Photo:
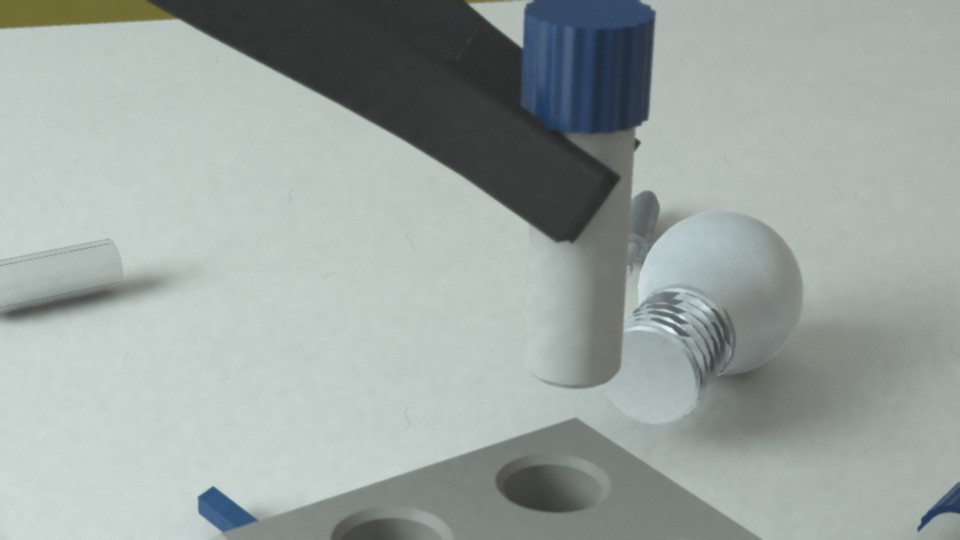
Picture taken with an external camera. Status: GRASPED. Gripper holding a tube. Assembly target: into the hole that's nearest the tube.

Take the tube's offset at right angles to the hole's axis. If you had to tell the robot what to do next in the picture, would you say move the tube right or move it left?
I'd say move it left.
